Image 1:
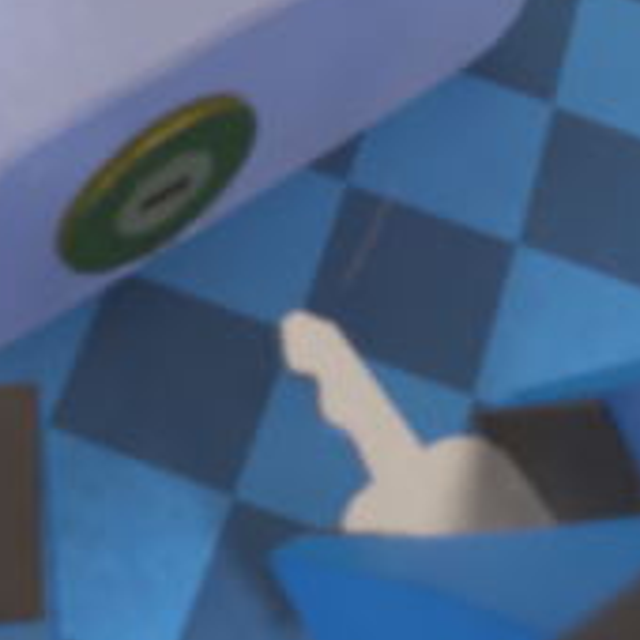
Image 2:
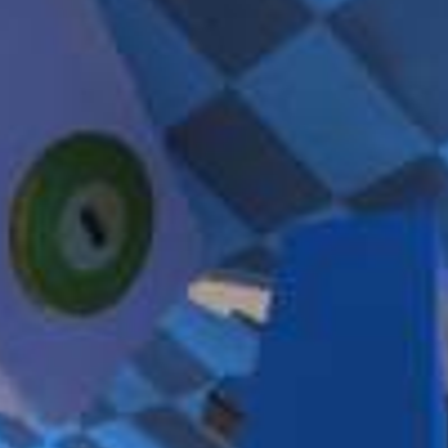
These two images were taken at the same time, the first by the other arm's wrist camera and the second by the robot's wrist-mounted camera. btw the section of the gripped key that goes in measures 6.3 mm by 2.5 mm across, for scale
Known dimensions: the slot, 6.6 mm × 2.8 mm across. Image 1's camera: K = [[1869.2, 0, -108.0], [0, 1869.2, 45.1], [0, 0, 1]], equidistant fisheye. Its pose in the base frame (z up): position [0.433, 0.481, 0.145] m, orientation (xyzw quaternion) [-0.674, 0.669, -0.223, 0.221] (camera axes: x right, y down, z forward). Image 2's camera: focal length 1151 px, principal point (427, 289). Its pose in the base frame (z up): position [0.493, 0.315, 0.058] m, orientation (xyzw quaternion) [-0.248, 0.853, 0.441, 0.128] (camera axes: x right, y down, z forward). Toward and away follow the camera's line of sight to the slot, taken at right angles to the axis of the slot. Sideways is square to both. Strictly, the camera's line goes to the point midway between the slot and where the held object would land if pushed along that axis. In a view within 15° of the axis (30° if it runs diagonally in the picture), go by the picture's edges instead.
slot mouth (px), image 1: (164, 193)
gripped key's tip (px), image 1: (287, 321)
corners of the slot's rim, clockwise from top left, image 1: (141, 201), (191, 171), (188, 186), (138, 215)
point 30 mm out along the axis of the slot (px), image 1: (346, 409)
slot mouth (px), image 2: (93, 227)
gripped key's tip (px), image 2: (194, 287)
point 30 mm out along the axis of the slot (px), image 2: (273, 265)
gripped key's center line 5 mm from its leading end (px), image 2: (228, 293)
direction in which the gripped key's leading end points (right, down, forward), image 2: [-0.92, -0.15, 0.36]
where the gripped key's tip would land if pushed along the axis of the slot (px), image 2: (74, 259)
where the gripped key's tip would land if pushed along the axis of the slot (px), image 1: (161, 172)

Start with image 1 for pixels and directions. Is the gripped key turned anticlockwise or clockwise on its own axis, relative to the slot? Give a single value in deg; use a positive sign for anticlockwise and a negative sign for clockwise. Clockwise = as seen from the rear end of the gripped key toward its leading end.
0

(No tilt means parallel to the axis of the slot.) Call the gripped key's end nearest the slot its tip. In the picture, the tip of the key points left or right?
right

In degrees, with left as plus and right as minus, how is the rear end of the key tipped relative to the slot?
+4°

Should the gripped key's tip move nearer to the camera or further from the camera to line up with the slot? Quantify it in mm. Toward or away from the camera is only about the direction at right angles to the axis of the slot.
5.2 mm further

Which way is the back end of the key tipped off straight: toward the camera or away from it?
The back end is tipped away from the camera.

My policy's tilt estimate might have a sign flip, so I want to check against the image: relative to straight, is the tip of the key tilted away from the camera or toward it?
The tip is tilted toward the camera.
